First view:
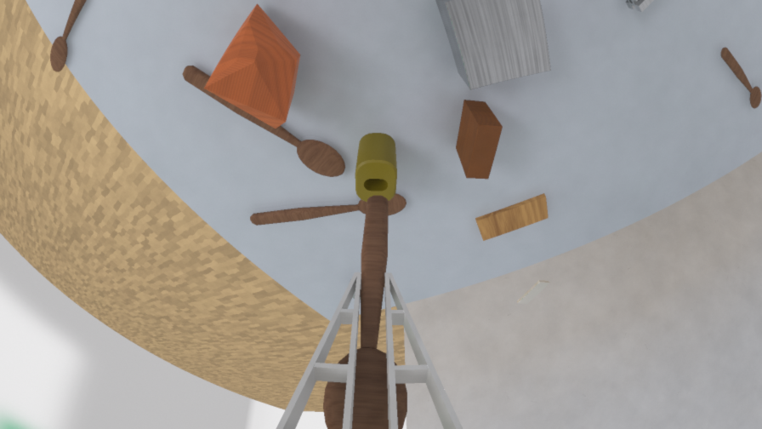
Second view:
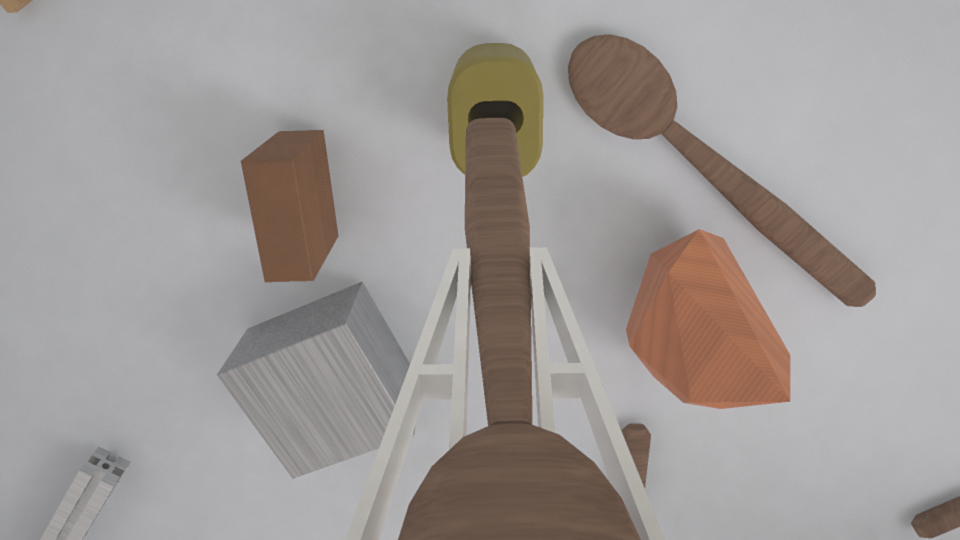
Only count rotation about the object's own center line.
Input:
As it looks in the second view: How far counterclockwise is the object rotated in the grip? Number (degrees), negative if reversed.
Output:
0
